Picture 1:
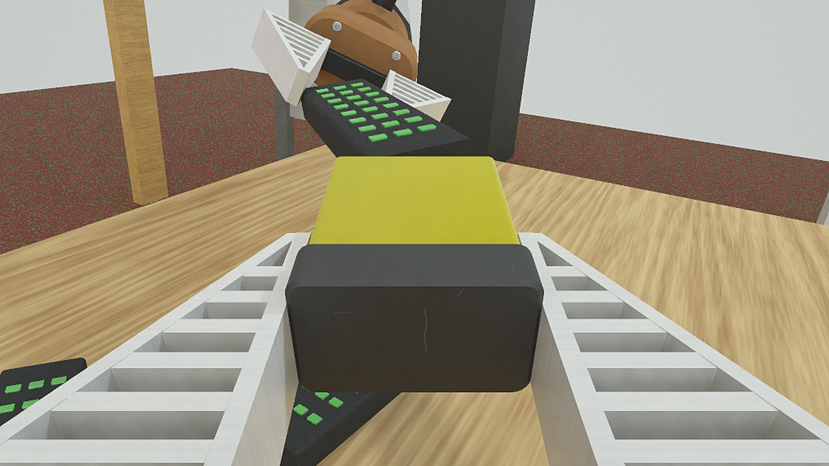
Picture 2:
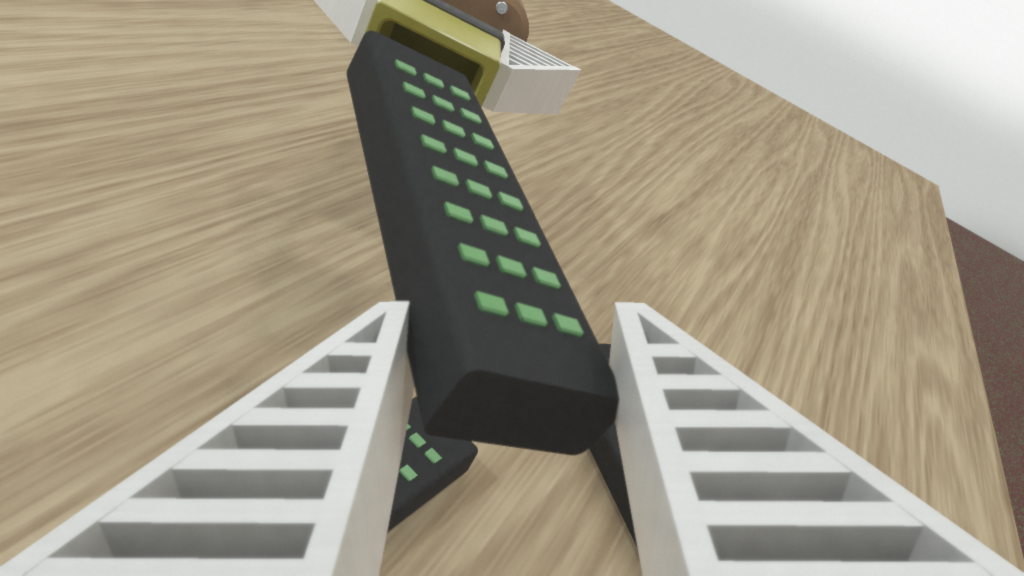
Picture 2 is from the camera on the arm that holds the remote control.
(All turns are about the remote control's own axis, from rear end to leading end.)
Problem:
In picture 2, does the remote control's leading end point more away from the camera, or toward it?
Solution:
Away

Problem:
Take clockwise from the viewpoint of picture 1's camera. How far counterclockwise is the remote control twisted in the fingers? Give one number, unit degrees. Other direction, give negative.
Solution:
+33

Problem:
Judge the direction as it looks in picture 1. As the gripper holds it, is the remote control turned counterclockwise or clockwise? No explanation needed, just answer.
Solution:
Counterclockwise

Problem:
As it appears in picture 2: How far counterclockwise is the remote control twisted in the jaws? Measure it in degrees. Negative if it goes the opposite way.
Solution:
-33
